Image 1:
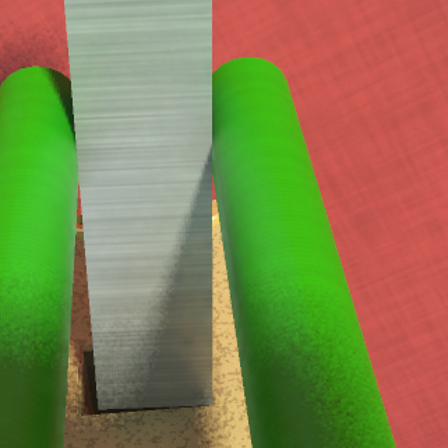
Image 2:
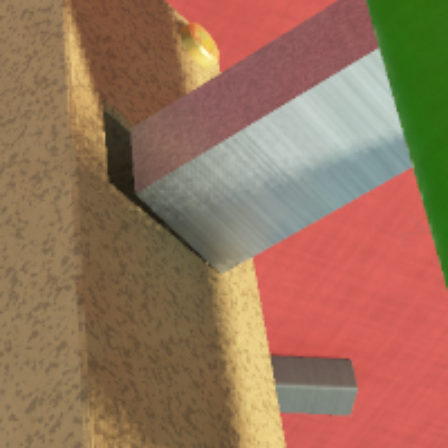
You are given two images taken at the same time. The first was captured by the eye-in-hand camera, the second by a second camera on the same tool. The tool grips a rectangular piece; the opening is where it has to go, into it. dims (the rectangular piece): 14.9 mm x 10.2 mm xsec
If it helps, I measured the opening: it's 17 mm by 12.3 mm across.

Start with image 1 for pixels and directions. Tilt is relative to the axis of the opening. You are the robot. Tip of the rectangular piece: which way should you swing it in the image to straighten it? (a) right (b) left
a

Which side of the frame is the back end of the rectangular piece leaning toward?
Right

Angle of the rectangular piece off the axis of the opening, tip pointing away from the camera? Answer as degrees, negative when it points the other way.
1

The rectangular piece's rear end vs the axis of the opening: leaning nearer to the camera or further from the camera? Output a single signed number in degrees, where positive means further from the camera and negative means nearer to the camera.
-1

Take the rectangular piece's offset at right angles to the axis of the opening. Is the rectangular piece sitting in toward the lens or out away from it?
in

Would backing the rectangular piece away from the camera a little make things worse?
No
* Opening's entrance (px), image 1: (144, 374)
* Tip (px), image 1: (154, 378)
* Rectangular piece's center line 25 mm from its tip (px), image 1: (147, 229)
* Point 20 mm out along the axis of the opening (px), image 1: (129, 257)
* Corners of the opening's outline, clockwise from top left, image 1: (83, 348), (203, 338), (210, 402), (80, 412)
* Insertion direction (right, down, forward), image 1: [0.10, 0.86, 0.50]
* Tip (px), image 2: (175, 201)
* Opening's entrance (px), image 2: (161, 186)
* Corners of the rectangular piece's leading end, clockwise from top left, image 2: (130, 128), (212, 208), (221, 274), (135, 193)
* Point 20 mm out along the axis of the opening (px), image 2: (311, 85)
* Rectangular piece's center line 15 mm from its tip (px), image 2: (292, 132)
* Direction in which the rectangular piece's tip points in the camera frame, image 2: [-0.78, 0.52, 0.36]
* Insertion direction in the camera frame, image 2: [-0.74, 0.56, 0.37]
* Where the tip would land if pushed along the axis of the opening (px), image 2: (171, 204)
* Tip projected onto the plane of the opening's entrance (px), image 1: (154, 382)
